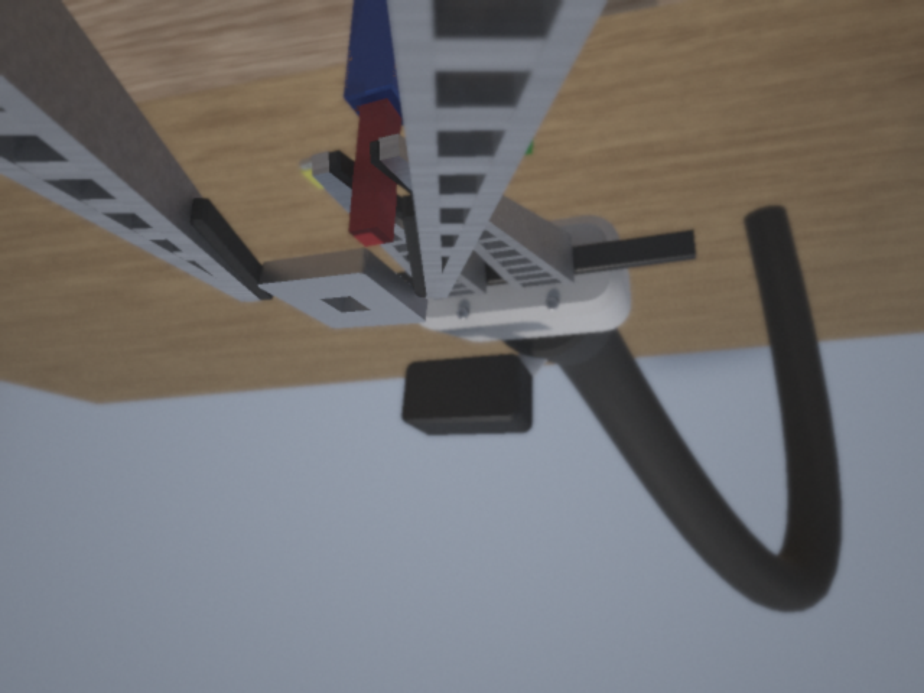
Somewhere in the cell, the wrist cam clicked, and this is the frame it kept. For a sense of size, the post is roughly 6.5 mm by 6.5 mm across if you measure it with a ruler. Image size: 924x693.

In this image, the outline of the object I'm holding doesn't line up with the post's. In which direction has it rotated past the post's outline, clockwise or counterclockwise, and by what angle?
Counterclockwise, 3°.
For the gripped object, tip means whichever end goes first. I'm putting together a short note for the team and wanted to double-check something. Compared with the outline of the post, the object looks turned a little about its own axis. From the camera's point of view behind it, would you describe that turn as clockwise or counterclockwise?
Counterclockwise
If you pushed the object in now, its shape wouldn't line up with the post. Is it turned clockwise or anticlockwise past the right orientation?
It's turned anticlockwise past it.
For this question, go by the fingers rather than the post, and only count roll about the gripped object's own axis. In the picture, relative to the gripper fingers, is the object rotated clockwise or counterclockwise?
It's rotated counterclockwise.
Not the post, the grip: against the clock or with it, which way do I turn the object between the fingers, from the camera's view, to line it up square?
with
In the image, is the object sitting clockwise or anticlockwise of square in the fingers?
anticlockwise
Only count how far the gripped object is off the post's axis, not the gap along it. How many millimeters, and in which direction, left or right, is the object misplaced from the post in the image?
3.4 mm, left
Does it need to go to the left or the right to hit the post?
right
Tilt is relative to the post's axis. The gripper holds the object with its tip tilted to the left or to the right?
The tip is tilted to the right.
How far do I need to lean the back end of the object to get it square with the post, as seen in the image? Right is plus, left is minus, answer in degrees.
4°
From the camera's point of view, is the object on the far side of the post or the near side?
The far side
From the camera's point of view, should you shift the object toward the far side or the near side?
The near side
